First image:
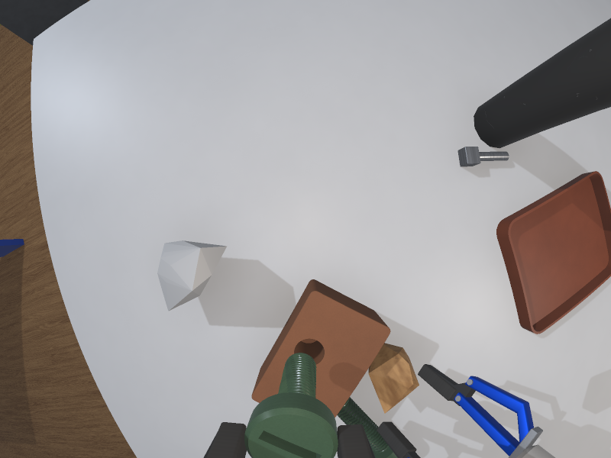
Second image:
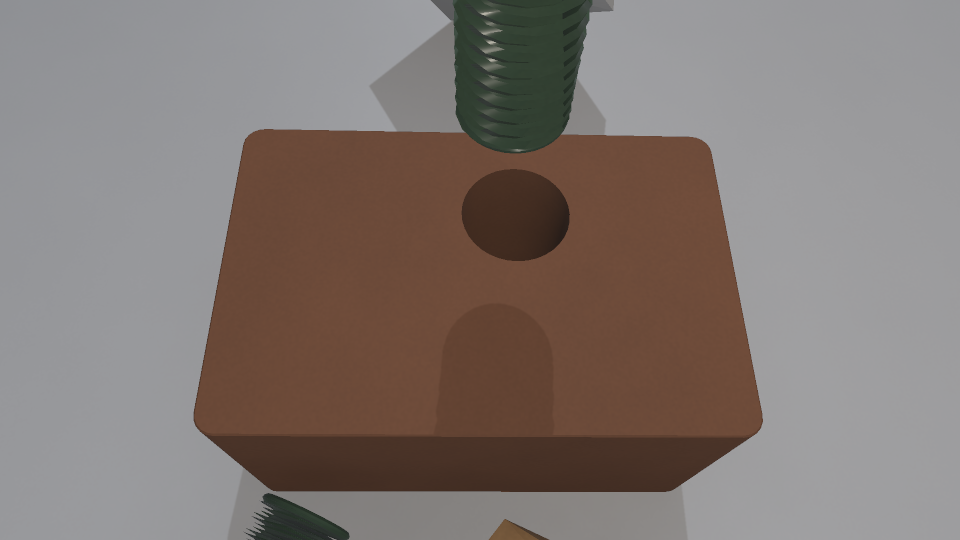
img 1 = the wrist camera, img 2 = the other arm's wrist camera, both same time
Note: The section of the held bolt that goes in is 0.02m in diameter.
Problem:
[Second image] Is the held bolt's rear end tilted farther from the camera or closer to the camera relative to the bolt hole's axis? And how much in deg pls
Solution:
Farther, 2 degrees
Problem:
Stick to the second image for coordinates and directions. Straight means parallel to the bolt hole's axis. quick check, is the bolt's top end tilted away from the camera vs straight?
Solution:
yes
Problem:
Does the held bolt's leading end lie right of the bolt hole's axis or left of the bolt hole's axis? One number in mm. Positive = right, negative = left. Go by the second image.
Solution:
-3.0
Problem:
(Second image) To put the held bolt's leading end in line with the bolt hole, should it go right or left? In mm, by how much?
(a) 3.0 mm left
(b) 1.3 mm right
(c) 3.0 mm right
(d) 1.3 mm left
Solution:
c
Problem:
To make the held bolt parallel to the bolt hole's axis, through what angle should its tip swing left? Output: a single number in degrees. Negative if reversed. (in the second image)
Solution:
1
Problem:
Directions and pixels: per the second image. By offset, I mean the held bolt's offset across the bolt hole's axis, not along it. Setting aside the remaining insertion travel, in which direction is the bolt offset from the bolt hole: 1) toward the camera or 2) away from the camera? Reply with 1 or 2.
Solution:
2
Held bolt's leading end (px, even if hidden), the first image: (300, 366)
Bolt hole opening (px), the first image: (309, 352)
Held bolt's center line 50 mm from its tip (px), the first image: (295, 406)
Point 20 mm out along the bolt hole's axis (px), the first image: (309, 364)
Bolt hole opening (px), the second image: (515, 213)
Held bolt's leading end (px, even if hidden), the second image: (512, 111)
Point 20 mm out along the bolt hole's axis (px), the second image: (525, 151)
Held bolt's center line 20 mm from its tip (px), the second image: (520, 17)
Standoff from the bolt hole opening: 24.3 mm
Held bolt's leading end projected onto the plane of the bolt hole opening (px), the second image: (503, 190)
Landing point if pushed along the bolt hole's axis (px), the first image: (301, 352)
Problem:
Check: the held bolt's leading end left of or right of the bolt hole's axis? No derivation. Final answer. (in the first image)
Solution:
Left
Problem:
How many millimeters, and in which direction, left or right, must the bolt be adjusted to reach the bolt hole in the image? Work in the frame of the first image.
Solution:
5.8 mm, right
